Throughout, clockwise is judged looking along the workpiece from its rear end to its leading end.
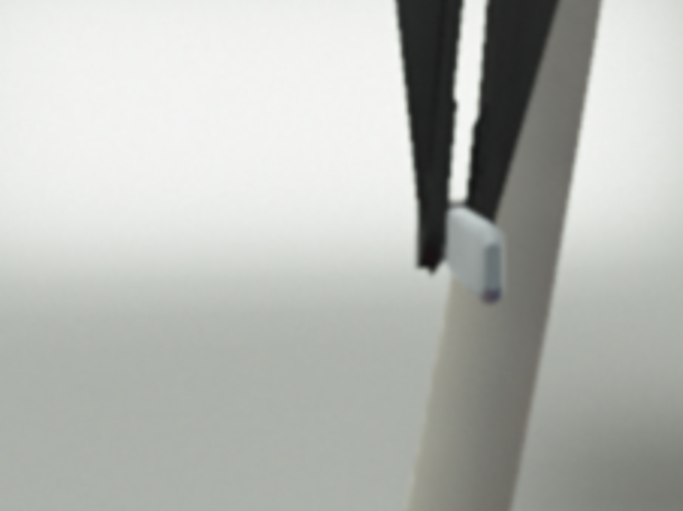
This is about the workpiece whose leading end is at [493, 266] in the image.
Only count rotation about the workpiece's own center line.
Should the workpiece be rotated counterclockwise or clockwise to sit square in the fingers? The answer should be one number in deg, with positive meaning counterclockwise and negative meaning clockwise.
6.9
